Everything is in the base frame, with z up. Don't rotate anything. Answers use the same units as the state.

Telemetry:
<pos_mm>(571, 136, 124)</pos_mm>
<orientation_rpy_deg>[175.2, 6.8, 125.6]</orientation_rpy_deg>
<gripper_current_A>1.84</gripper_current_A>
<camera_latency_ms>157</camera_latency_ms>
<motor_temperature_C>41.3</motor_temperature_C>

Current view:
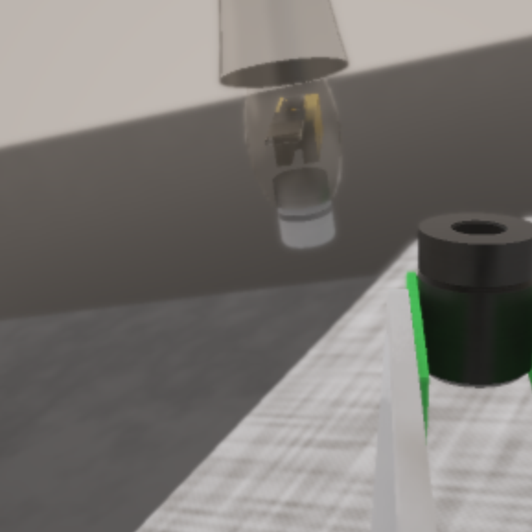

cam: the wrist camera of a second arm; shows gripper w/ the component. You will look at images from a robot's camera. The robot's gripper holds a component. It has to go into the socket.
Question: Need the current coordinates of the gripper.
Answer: (571, 136, 124)
